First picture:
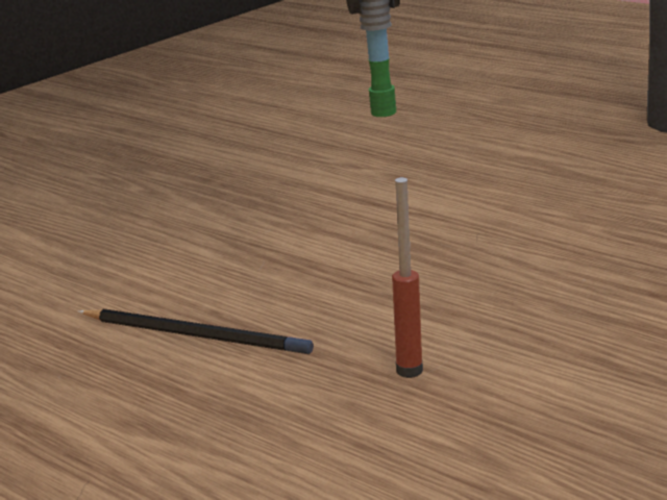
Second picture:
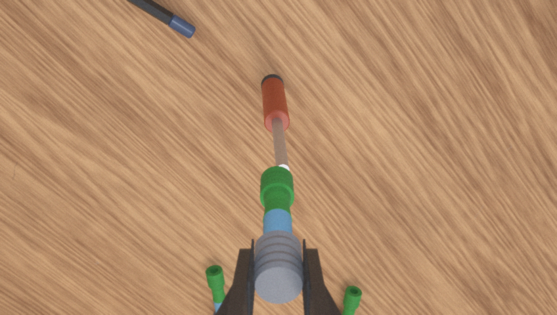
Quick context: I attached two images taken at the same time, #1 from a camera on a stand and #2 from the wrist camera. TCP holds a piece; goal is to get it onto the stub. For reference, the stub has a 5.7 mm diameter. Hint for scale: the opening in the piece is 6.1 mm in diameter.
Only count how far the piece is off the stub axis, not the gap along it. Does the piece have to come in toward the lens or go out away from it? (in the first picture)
in
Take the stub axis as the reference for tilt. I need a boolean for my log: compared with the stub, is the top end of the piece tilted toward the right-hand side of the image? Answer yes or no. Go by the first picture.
no
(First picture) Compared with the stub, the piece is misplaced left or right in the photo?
Left
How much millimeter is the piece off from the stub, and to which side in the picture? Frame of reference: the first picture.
6.8 mm to the left
